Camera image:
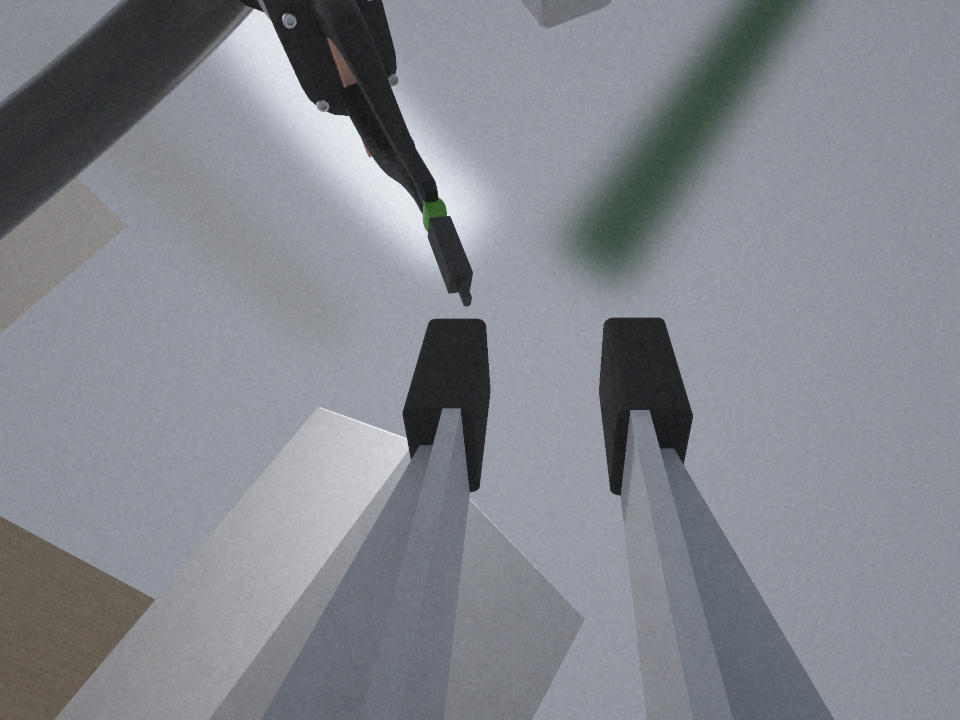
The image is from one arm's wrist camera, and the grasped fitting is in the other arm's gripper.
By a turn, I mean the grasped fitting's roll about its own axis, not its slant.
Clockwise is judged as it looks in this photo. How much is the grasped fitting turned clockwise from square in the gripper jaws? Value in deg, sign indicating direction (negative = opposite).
16

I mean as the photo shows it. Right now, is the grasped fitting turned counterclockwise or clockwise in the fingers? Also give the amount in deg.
Clockwise, 16 degrees

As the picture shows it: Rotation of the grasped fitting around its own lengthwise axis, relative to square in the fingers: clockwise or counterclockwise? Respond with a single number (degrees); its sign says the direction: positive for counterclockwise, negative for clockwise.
-16

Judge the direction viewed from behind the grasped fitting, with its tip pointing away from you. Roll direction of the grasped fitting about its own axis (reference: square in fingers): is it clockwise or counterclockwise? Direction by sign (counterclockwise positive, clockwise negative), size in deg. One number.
16
